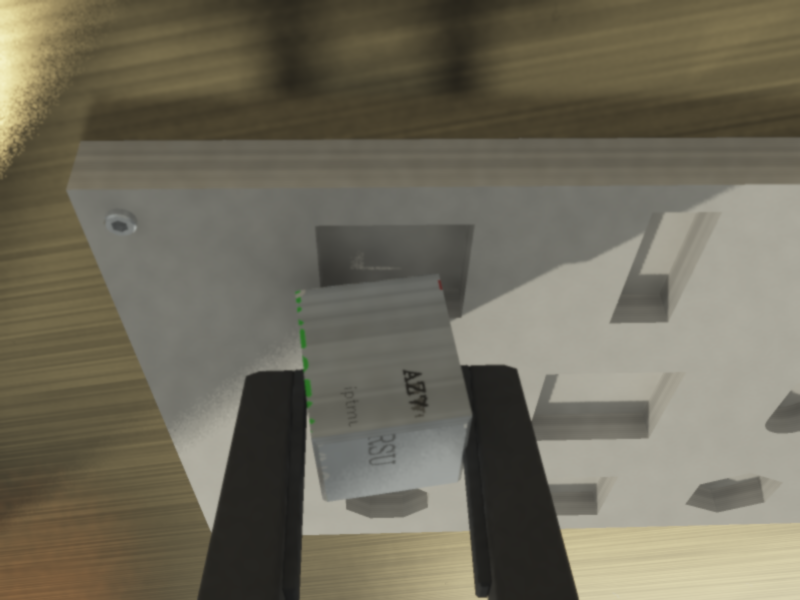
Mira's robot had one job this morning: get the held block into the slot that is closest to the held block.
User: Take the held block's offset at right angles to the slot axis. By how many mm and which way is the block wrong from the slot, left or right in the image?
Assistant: 4 mm left
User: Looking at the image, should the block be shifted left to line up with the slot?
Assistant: No
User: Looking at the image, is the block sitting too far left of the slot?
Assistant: Yes
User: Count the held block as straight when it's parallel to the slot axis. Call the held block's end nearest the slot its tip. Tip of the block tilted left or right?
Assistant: Left
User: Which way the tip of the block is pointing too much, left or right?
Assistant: It points too much to the left.
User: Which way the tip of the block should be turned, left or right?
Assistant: It should be turned to the right.
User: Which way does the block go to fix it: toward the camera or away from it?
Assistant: Toward the camera, 5 mm.
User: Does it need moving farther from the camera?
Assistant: No.
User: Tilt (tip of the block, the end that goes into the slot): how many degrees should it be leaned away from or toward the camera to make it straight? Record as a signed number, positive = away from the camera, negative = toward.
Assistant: 2°
